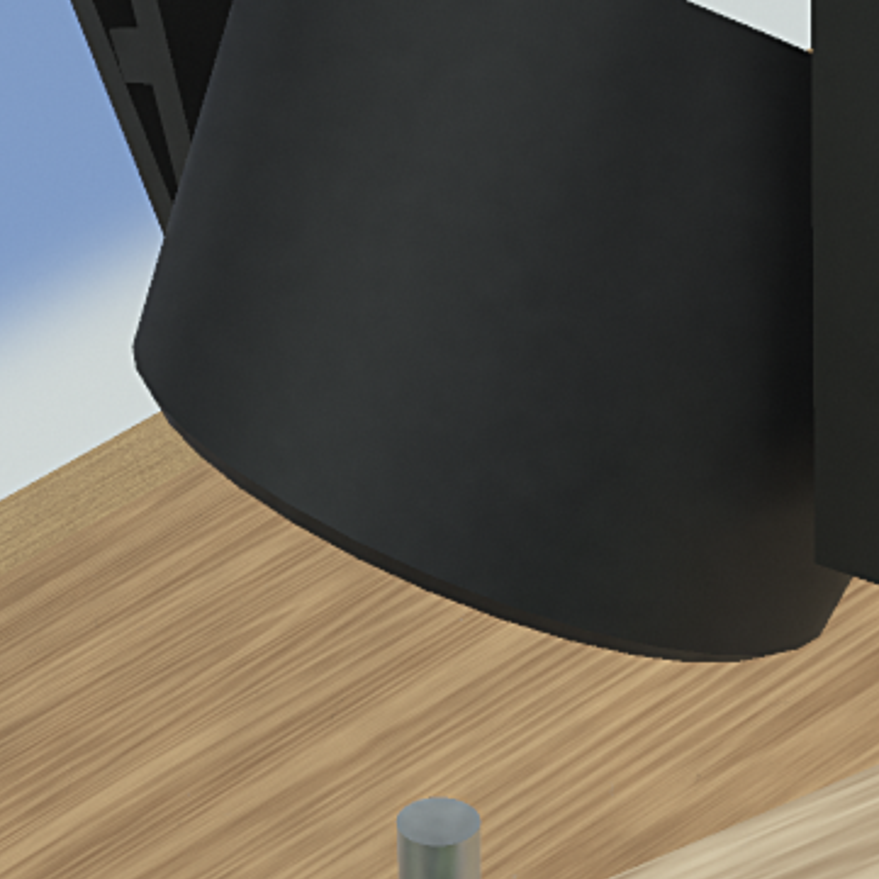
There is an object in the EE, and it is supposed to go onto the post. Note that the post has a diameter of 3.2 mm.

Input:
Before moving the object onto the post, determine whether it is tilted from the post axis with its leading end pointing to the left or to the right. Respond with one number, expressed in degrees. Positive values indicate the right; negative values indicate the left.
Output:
-22
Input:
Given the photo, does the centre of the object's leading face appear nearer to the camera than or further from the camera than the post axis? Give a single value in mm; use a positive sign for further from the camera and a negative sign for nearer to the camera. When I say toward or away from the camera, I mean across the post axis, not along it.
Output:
4.7
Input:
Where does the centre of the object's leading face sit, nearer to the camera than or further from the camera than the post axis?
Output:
further
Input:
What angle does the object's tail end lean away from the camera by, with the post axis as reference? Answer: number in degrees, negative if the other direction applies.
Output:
1
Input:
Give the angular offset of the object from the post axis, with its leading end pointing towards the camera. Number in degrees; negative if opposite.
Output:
1
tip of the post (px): (438, 820)
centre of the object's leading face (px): (480, 475)
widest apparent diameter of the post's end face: 84 px
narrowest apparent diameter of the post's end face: 48 px
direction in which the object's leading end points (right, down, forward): [-0.35, 0.86, 0.38]
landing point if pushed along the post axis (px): (480, 755)
